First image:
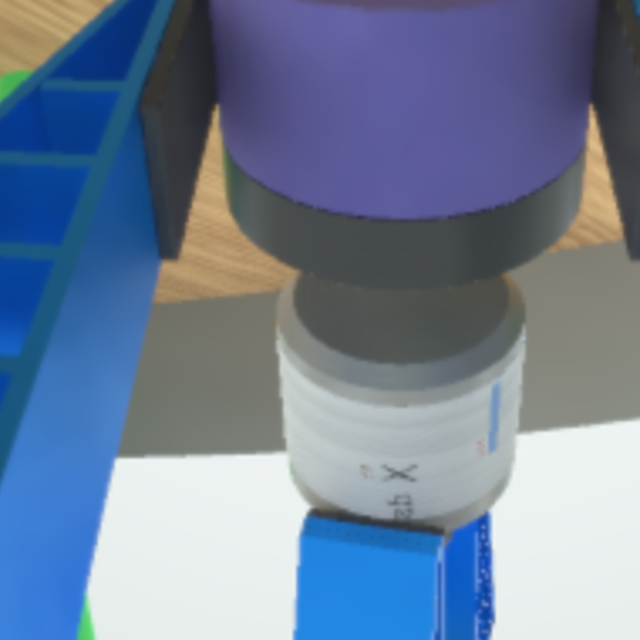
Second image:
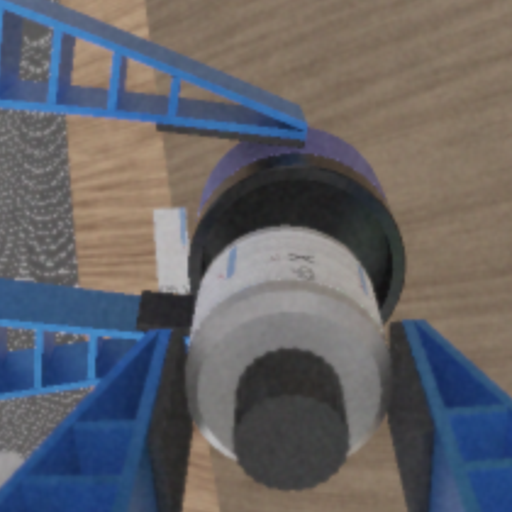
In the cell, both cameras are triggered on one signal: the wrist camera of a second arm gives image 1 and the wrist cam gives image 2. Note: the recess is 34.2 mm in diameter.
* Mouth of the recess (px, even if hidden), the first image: (404, 183)
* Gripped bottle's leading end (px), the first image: (401, 294)
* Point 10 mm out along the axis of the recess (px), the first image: (404, 255)
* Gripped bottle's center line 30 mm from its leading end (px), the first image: (401, 472)
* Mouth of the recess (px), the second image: (297, 271)
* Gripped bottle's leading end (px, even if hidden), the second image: (285, 304)
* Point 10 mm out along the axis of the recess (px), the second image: (299, 294)
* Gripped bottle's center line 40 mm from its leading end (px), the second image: (291, 441)
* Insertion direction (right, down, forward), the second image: [-0.03, -0.38, 0.92]
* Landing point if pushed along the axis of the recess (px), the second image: (284, 271)
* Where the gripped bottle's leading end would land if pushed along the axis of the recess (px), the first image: (400, 194)
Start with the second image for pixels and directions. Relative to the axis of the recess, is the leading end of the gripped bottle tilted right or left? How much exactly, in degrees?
Right, 0.2°
